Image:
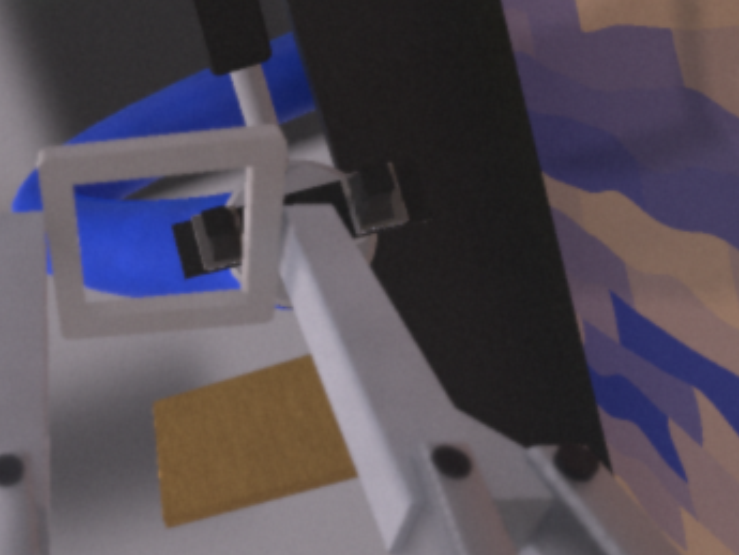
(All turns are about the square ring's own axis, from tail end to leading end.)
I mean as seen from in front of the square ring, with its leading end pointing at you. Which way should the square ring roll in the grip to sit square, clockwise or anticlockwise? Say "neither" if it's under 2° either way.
Anticlockwise
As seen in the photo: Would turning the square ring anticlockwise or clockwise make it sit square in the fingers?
Clockwise
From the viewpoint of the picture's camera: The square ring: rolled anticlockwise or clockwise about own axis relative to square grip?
Anticlockwise
